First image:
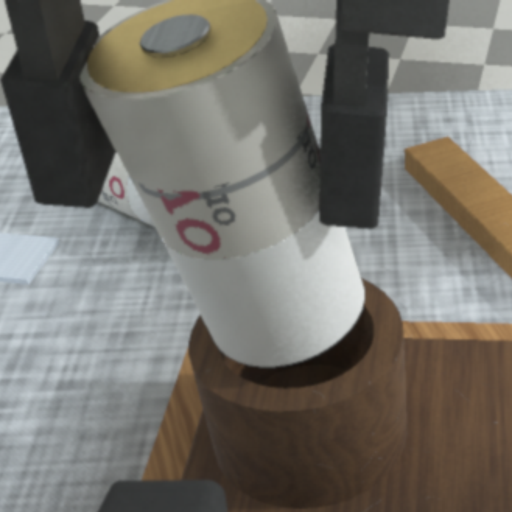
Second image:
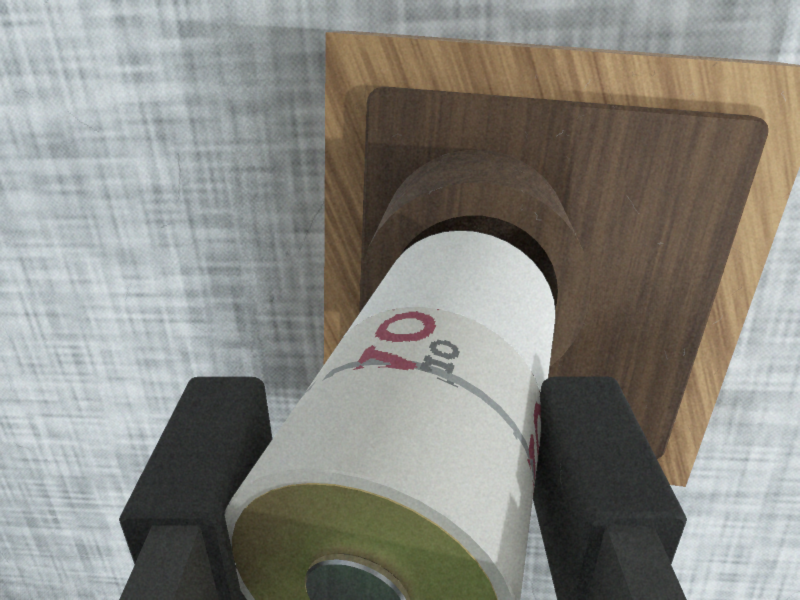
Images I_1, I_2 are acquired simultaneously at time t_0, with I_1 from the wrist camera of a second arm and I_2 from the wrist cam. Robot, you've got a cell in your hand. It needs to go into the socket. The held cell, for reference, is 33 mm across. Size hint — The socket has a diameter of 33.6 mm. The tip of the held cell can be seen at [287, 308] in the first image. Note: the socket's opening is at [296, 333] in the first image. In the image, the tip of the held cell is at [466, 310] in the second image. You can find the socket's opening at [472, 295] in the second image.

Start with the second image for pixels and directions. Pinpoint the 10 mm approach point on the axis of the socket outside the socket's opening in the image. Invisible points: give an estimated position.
[472, 318]
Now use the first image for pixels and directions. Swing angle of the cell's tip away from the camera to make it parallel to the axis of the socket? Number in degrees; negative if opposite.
-2.0
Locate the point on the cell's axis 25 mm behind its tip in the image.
[249, 215]
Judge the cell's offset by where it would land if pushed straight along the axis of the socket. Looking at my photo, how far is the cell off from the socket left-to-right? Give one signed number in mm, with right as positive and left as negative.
-1 mm
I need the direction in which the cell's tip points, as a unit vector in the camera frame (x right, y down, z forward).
[0.17, 0.65, 0.74]
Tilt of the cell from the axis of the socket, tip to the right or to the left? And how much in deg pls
10.2 degrees right
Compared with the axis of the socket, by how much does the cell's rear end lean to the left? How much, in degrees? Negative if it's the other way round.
10.2
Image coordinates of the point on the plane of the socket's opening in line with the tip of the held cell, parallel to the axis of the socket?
[291, 333]
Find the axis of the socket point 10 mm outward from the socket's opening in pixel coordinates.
[291, 297]
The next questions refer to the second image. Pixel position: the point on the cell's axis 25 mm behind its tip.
[436, 388]
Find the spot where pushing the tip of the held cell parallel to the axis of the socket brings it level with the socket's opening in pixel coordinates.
[466, 295]
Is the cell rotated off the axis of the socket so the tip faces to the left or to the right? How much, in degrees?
9.7 degrees right
